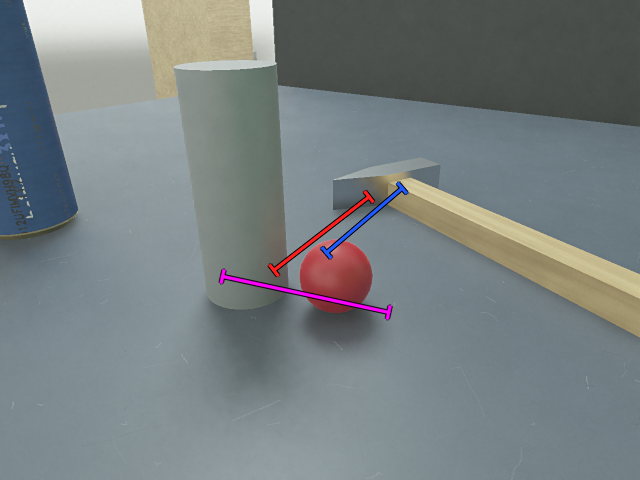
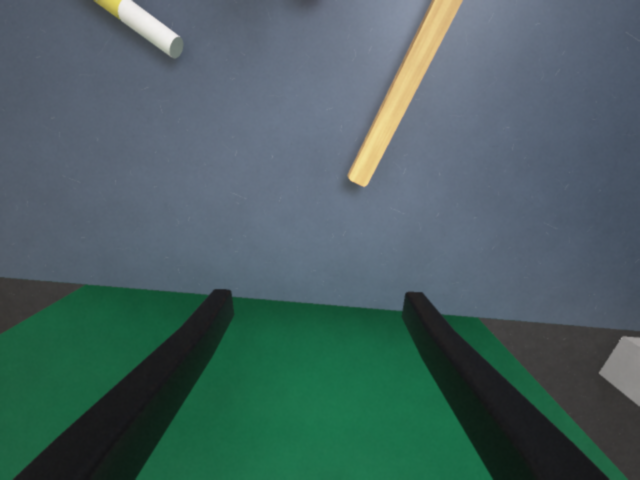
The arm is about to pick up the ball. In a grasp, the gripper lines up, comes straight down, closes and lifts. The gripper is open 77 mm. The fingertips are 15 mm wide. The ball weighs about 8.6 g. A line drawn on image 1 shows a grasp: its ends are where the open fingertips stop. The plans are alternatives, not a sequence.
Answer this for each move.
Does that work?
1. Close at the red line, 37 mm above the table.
No
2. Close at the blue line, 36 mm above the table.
No
